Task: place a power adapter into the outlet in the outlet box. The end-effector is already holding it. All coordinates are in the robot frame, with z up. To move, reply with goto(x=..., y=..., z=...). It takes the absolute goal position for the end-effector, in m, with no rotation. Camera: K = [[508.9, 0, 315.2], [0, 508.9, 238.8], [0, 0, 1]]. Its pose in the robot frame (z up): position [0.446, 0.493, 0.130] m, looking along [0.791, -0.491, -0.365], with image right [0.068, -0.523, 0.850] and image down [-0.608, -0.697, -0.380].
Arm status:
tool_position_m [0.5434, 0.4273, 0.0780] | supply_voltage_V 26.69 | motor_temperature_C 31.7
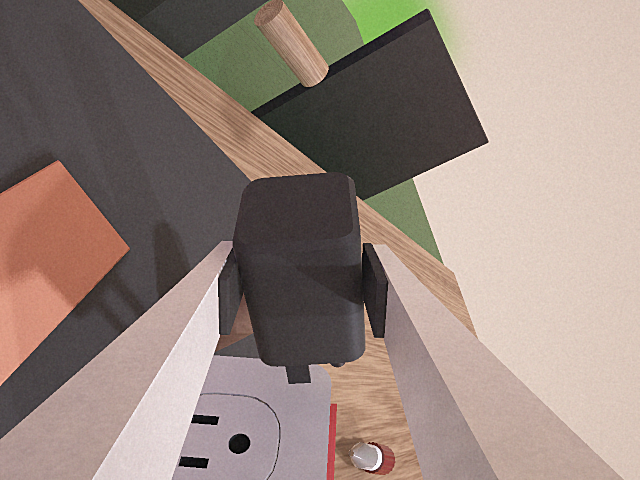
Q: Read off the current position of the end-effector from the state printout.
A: [0.5434, 0.4273, 0.0780]

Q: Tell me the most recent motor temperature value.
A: 31.7 C

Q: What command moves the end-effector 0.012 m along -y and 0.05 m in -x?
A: goto(x=0.4934, y=0.4153, z=0.0780)

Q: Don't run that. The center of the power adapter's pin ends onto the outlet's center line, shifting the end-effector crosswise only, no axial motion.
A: goto(x=0.5225, y=0.4415, z=0.0566)
